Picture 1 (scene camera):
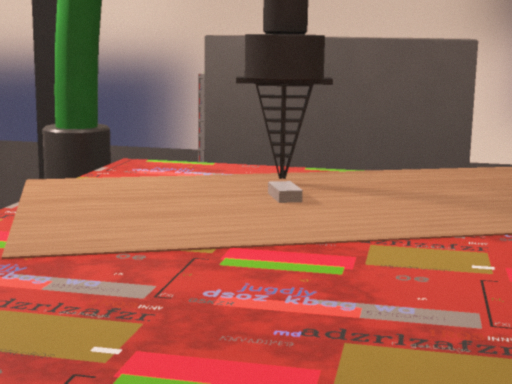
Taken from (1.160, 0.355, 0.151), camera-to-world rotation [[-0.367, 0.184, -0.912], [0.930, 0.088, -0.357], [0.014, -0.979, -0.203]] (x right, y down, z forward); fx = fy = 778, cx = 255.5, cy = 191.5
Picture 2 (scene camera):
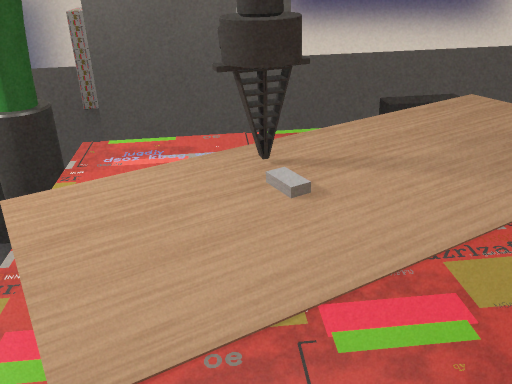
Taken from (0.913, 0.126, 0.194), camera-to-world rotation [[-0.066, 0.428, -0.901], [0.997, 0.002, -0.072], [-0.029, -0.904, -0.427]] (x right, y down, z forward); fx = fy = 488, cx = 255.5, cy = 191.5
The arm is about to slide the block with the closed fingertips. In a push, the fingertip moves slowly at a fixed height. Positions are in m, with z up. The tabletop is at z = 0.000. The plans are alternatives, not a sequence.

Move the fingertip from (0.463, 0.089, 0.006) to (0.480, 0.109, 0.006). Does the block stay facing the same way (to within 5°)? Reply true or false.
true

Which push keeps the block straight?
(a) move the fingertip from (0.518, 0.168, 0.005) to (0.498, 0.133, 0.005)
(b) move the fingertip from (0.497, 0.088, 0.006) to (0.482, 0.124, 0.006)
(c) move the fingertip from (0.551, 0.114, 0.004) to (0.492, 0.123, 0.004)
(a)
